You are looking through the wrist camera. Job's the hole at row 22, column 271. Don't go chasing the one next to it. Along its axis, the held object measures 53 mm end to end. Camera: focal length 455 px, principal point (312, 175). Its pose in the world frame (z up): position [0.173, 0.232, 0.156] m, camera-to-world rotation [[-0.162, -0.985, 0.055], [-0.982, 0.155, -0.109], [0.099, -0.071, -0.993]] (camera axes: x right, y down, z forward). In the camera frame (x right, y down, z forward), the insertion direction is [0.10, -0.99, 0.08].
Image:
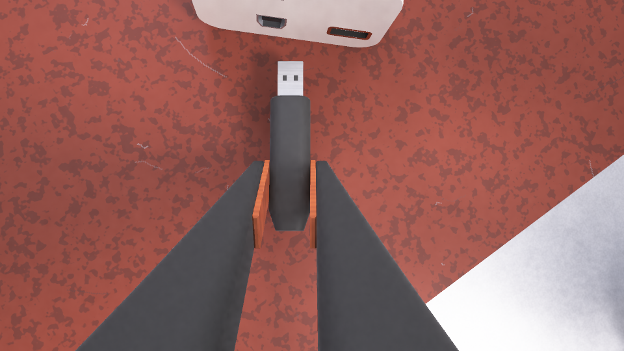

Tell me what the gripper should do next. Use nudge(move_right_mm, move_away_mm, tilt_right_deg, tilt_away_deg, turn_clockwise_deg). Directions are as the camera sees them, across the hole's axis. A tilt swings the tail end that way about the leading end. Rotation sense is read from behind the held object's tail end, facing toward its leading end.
nudge(-7.8, -0.7, -6, 4, 6)

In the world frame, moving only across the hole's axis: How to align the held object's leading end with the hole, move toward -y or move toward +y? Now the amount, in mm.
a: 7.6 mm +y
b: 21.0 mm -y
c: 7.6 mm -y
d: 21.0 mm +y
a

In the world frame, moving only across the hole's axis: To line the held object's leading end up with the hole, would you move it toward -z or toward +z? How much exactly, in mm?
+z, 0.7 mm

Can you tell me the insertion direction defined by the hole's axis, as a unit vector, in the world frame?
[0.96, -0.27, 0.00]

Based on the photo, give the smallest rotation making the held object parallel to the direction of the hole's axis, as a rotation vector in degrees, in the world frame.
[-1, -4, -6]

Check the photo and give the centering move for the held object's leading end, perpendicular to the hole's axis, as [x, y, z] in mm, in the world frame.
[2.1, 7.6, 0.7]
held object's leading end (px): (290, 65)
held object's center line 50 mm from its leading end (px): (289, 219)
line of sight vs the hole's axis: 67 deg

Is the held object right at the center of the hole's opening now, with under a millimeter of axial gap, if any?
no
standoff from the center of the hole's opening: 13.1 mm
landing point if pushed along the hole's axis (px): (295, 26)
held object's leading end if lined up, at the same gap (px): (266, 61)
